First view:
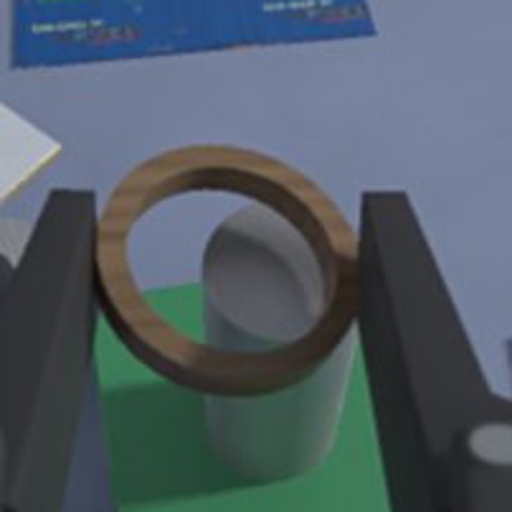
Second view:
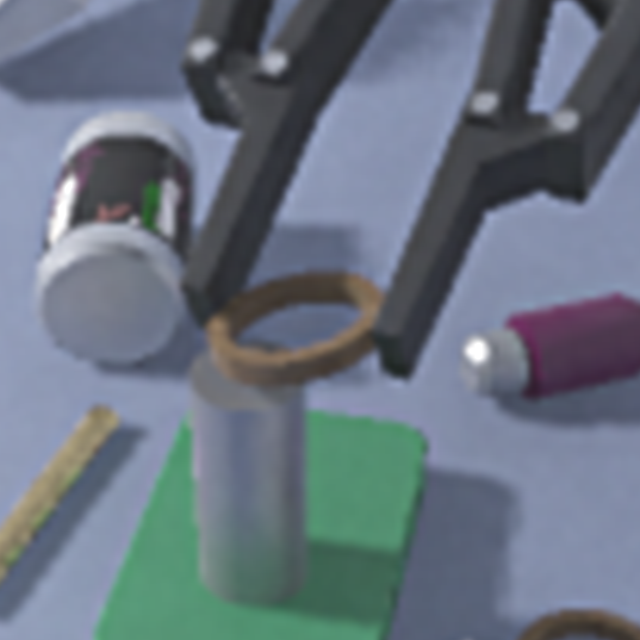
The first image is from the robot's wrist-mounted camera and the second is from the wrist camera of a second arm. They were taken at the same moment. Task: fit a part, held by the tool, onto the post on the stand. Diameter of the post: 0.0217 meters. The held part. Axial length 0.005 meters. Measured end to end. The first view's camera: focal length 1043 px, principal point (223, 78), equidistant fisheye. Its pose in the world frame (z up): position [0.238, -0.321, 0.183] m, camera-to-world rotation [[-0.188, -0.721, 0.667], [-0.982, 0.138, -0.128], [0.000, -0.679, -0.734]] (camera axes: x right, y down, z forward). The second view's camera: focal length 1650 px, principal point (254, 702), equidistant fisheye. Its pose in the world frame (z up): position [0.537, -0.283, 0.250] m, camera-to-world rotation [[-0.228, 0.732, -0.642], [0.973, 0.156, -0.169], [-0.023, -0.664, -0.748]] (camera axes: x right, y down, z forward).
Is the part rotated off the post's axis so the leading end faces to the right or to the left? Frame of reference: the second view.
right

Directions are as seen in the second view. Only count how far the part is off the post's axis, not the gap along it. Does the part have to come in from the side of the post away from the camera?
Yes

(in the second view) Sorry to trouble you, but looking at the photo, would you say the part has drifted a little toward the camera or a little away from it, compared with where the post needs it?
away

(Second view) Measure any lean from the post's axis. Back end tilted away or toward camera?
away

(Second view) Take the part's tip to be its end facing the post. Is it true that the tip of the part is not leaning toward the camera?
No

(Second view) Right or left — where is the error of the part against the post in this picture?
Right

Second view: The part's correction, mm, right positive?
-9.6 mm
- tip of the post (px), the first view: (286, 266)
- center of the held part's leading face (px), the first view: (223, 276)
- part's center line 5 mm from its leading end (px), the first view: (233, 255)
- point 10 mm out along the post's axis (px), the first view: (290, 221)
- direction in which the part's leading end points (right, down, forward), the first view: [-0.23, 0.65, 0.72]
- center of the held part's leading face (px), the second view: (301, 339)
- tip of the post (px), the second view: (248, 374)
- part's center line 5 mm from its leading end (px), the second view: (295, 315)
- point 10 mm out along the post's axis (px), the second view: (246, 329)
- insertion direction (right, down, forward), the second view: [0.02, 0.66, 0.75]
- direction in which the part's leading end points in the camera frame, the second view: [0.23, 0.72, 0.65]
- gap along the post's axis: 6.4 mm
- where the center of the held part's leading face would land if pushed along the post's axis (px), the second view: (301, 367)
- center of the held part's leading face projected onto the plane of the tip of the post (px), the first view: (223, 303)
